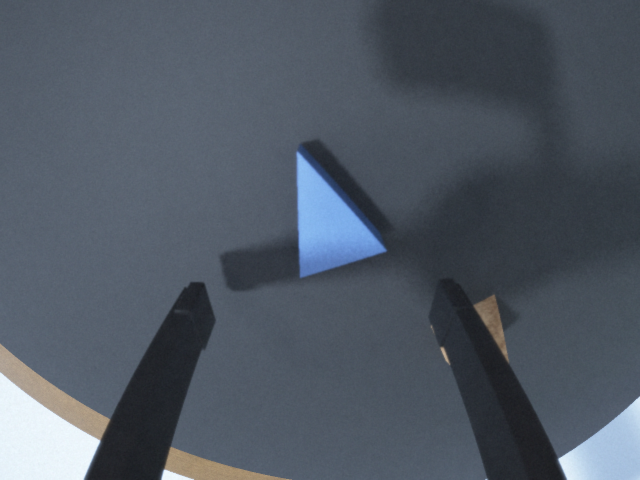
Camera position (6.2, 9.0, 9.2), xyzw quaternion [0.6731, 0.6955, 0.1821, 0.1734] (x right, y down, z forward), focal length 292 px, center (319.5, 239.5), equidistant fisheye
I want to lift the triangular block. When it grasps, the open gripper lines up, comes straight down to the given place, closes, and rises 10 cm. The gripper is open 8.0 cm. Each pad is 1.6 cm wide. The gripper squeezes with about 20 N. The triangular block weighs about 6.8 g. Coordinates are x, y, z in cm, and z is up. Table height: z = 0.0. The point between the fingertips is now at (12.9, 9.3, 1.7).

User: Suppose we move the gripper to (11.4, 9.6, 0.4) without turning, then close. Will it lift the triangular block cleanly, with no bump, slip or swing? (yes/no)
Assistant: yes

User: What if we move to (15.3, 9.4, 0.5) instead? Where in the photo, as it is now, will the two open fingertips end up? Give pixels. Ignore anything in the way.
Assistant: (230, 326) and (412, 323)

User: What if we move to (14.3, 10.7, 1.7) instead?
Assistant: (251, 331) and (453, 324)

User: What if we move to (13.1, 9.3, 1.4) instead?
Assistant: (214, 300) and (429, 297)

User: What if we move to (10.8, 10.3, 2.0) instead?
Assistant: (226, 259) and (477, 254)

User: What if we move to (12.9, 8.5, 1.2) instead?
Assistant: (194, 292) and (408, 291)
